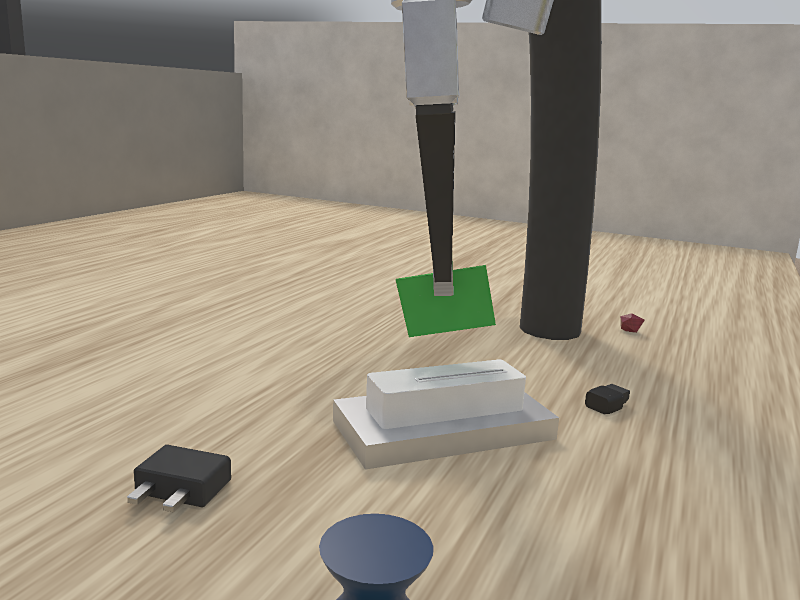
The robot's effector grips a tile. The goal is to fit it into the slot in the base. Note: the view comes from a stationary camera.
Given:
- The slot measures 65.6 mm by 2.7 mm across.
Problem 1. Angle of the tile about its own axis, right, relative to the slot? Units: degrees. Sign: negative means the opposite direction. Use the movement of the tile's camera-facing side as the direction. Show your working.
Across its leading end, its midline runs from (409, 336) to (495, 324)
Matched to the slot, that would run from (413, 346) to (489, 315)
So it's rolled about 27° left
So: -27

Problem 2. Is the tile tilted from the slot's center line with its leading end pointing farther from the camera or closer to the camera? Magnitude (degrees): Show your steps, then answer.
If it were straight, the tile would be seen about 72° from end-on
It's seen about 60° from end-on
Its back end leans 72 - 60 = 12° closer to the camera, so its leading end points farther from the camera
So: 12° farther

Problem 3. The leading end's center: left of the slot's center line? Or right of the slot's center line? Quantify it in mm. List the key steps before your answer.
Leading end at (451, 330), slot at (462, 374)
Gap along the axis ≈ 18.7 mm
Pushed straight in, it lands at (450, 354)
Its miss has a component of 13.3 px left
Scale that way ≈ 1.39 px/mm
Offset = 13.3 / 1.39 = 9.6 mm
So: 9.6 mm left

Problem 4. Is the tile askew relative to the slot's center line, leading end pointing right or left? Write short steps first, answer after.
Leading end at (451, 330)
20 mm back along its center line: (447, 307)
If it were straight, that would be at (453, 304)
The difference has a component of 6.2 px left
At about 1.37 px/mm, that's 6.2 / 1.37 = 4.5 mm
Its back end leans asin(4.5 / 20) = 13° that way, so its leading end points right
So: right

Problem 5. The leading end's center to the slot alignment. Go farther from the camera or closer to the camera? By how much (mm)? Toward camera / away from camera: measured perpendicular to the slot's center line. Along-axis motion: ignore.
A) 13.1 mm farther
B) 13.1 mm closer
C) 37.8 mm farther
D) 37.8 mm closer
D

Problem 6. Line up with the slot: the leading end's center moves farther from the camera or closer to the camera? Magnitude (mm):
37.8 mm closer
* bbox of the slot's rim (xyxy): [418, 369, 504, 379]
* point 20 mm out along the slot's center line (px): (464, 347)
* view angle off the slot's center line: 68°
